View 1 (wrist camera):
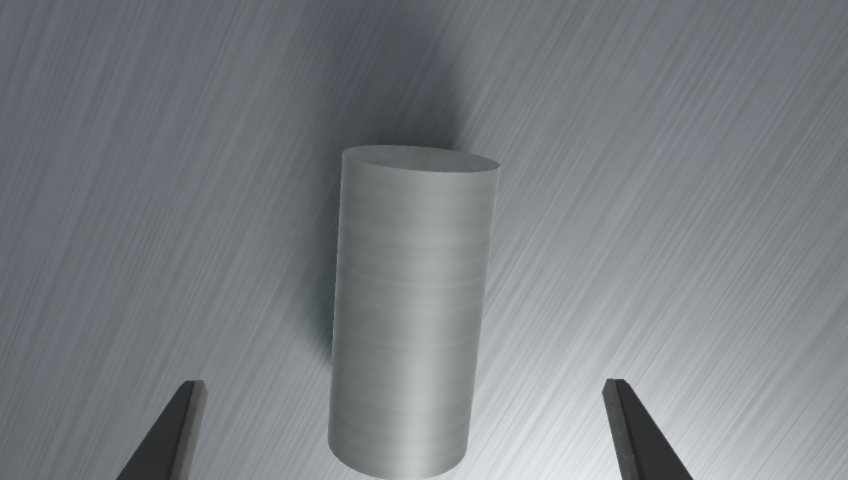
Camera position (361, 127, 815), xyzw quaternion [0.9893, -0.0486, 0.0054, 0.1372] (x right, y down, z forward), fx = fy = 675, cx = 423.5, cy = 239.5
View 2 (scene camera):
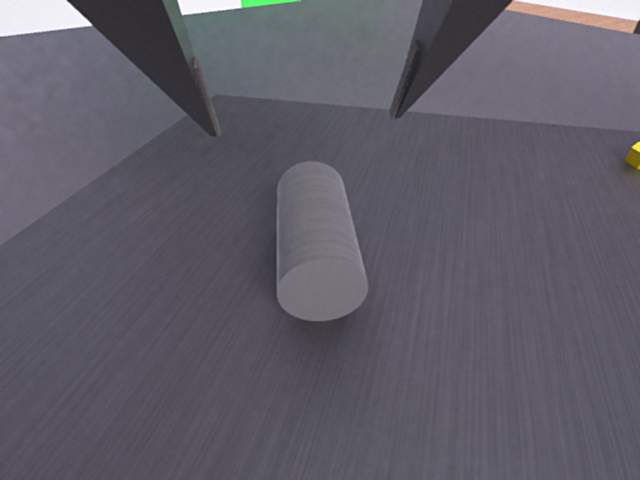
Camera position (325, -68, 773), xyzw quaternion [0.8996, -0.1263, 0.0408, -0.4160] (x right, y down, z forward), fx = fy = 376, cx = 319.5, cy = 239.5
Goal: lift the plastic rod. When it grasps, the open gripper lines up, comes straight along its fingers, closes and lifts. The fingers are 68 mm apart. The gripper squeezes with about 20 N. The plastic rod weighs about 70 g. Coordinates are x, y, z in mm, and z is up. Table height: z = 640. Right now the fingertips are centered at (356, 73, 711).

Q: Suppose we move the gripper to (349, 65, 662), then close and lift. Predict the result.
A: It's held firmly, and lifts cleanly.

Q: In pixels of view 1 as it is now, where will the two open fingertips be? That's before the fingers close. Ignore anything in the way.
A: (244, 322) and (524, 321)

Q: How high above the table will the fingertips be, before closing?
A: 22 mm

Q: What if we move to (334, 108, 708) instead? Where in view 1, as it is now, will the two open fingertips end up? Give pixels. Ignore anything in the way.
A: (34, 190) and (461, 191)

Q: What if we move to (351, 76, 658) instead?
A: (248, 270) and (526, 270)
